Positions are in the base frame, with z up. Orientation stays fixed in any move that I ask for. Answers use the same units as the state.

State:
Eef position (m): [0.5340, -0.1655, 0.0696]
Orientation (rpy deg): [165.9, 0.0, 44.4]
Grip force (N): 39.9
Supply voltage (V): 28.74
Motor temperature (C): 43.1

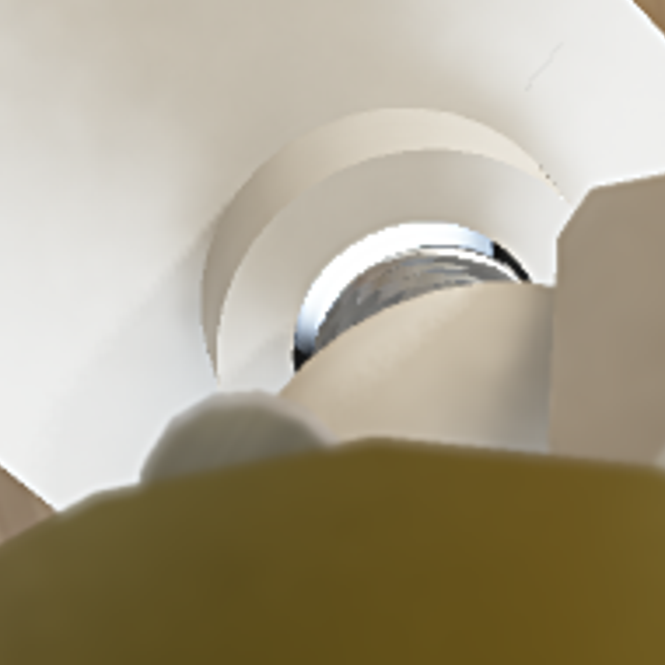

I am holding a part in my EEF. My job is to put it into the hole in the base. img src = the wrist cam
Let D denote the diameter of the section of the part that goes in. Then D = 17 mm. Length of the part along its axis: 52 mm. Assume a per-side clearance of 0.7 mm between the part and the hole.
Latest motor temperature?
43.1 C
